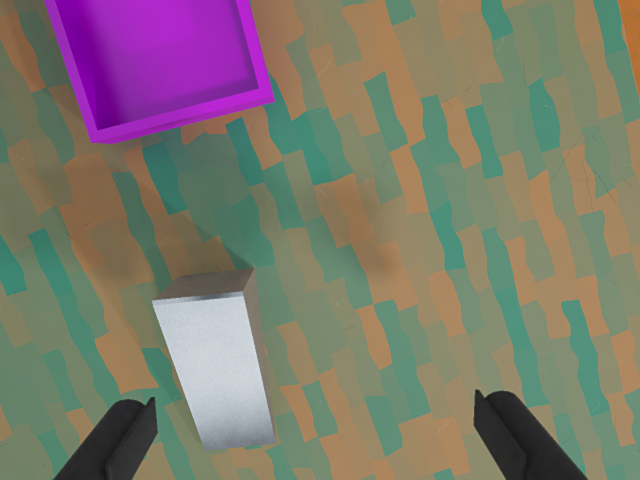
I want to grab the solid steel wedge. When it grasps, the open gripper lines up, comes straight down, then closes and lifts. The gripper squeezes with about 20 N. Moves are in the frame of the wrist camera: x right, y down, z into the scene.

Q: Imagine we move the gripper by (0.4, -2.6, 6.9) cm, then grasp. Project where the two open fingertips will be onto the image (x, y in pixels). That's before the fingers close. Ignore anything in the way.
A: (218, 301) and (434, 296)

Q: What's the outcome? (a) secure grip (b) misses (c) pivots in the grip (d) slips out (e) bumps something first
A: e

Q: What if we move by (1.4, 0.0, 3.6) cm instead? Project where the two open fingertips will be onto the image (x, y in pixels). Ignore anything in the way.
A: (225, 380) and (479, 374)

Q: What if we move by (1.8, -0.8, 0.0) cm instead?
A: (215, 389) and (531, 382)
